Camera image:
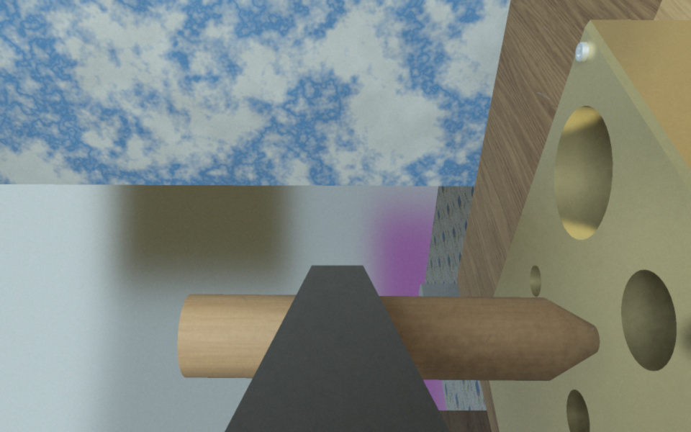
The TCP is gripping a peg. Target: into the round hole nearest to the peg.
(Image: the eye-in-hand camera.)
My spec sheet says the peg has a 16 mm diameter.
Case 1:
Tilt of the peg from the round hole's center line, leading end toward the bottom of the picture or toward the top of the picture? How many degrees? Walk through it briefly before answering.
Leading end at (593, 339)
50 mm back along its center line: (338, 336)
If it were straight, that would be at (338, 338)
The difference has a component of 1.5 px toward the top of the picture
At about 5.2 px/mm, that's 1.5 / 5.2 = 0.3 mm
Its tail end leans asin(0.3 / 50) = 0° that way
=> 0°
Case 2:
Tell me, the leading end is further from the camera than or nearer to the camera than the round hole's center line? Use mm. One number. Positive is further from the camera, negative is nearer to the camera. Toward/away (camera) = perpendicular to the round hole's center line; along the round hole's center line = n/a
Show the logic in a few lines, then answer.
Leading end at (593, 339), round hole at (646, 319)
Gap along the axis ≈ 9.5 mm
Pushed straight in, it lands at (641, 339)
Its miss has a component of 6.9 px further from the camera
Scale that way ≈ 2.77 px/mm
Offset = 6.9 / 2.77 = 2.5 mm
=> 2.5
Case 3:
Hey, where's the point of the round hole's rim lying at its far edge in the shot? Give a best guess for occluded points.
(621, 320)
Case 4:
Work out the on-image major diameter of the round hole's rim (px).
102
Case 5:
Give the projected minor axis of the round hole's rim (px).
54
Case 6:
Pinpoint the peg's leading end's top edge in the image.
(592, 324)
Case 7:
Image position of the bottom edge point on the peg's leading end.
(594, 353)
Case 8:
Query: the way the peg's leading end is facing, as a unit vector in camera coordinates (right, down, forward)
[1.00, 0.01, 0.00]
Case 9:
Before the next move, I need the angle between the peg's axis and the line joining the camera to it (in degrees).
66
